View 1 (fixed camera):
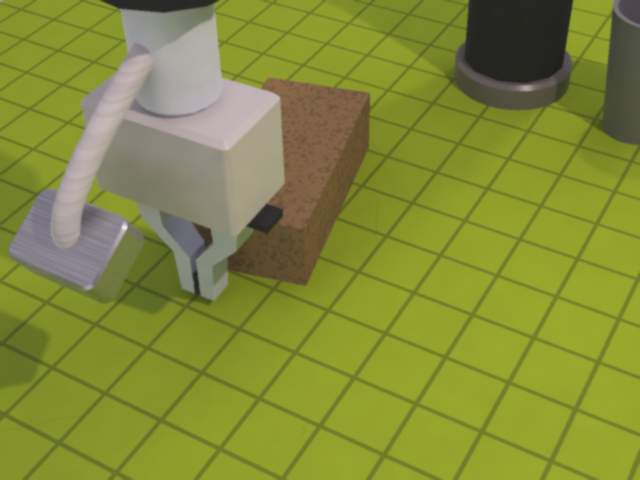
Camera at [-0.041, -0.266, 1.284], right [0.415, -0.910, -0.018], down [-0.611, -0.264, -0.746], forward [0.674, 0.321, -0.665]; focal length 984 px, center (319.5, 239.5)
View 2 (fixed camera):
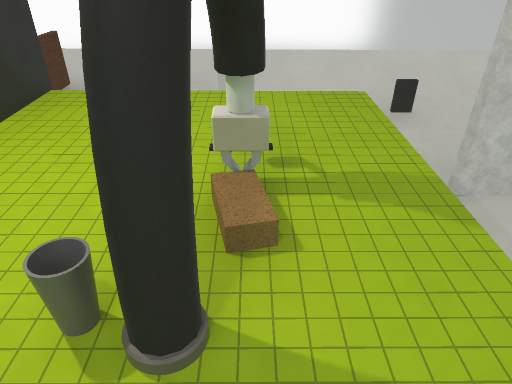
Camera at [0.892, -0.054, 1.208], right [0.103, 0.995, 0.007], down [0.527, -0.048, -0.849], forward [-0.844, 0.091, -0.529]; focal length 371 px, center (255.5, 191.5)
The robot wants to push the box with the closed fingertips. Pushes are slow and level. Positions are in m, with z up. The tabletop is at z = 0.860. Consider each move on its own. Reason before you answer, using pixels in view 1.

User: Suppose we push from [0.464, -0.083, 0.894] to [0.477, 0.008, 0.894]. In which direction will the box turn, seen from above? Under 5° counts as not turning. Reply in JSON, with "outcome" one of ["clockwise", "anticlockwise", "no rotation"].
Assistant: Center of mass: [285, 174]
Path: [395, 141] to [280, 101]
Looking along the push, its line passes 0.056 m right of the center of mass.
Pushing on the right turns it counterclockwise.
Answer: {"outcome": "anticlockwise"}

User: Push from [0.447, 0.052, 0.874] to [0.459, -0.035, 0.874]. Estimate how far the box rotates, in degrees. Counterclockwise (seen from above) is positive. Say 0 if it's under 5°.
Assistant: Center of mass: [285, 174]
Path: [209, 133] to [326, 153]
Looking along the push, its line passes 0.041 m left of the center of mass.
Pushing on the left turns it clockwise.
Answer: -43

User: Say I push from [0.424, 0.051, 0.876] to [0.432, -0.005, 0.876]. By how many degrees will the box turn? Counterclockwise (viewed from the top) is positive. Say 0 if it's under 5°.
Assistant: Center of mass: [285, 174]
Path: [194, 149] to [270, 162]
Looking along the push, its line passes 0.018 m left of the center of mass.
Pushing on the left turns it clockwise.
Answer: -20
